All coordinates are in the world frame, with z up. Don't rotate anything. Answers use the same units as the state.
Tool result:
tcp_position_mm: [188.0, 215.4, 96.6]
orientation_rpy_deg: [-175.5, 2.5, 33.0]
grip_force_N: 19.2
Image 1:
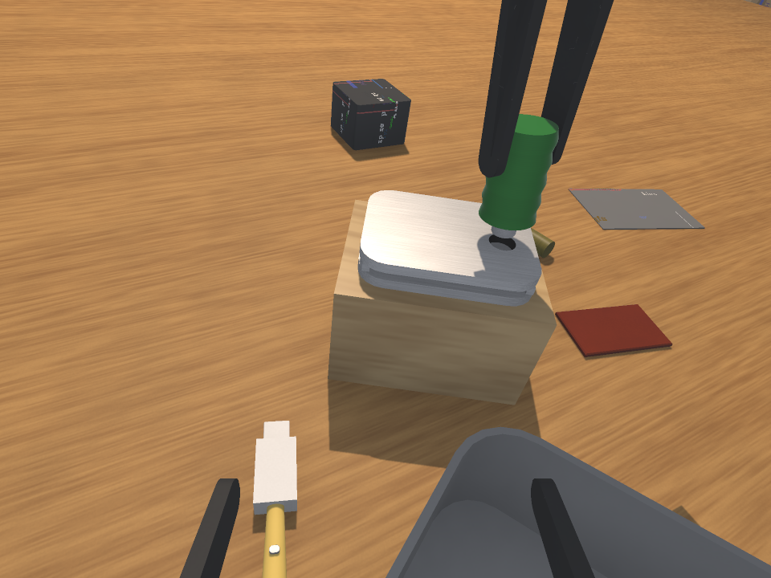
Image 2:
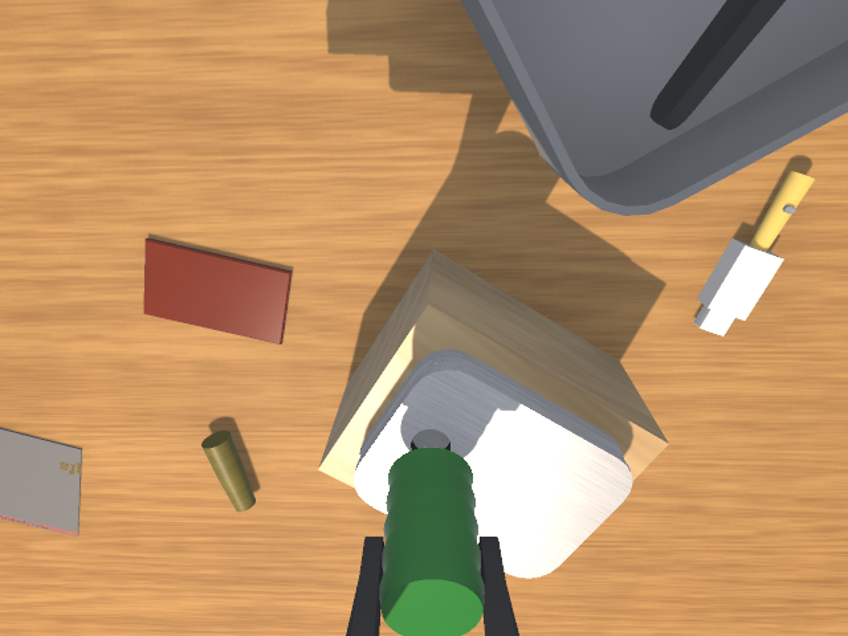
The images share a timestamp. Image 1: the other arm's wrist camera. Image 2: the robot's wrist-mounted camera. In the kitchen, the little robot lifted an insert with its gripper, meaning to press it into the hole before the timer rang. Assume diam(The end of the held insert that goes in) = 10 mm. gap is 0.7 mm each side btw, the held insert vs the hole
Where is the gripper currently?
[188.0, 215.4, 96.6]

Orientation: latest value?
[-175.5, 2.5, 33.0]

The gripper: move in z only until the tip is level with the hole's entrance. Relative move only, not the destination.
[0.0, 0.0, -4.2]
